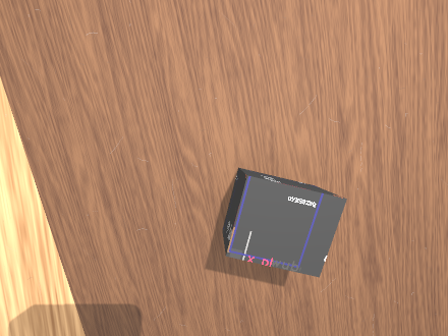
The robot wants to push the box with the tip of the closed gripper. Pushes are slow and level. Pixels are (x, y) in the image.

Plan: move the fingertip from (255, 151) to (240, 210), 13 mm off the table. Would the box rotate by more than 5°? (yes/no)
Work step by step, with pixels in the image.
In the image, it goes mostly down.
The center of mass is at (274, 217). Projected to the push's height, it's at (269, 211).
The push's line passes left of the center of mass.
Pushing down, left of the center of mass, turns it counterclockwise.
Answer: yes
